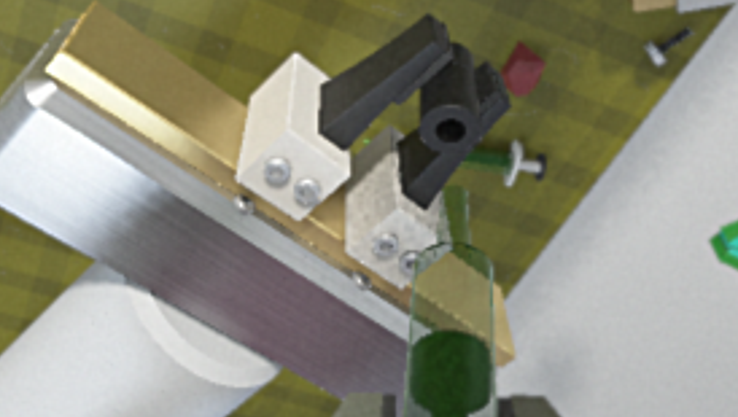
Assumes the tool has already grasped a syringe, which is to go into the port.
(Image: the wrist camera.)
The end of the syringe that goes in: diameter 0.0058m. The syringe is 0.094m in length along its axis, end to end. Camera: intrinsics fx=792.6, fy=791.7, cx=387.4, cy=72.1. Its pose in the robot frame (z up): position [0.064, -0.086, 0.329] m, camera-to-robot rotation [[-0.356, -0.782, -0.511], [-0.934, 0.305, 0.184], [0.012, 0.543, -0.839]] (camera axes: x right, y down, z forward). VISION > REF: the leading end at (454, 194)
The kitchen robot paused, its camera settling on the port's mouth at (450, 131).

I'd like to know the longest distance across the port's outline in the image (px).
31
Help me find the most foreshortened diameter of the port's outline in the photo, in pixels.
24
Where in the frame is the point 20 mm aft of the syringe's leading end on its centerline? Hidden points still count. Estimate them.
(452, 282)
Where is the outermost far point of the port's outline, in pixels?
(451, 143)
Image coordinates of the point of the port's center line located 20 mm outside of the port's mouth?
(455, 201)
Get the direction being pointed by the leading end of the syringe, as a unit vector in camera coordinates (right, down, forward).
[0.08, -0.57, 0.82]
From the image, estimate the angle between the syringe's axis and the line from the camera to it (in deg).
43
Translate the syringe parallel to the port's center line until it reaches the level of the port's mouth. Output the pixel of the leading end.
(450, 127)
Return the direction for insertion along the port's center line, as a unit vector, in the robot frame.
[0.01, -0.04, -1.00]
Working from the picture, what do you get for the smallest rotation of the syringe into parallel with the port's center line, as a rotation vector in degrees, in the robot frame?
[3, -1, 0]
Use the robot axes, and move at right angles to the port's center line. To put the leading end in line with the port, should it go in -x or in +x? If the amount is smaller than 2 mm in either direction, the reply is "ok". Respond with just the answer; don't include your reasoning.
ok
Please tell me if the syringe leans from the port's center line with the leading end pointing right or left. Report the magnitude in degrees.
3 degrees right
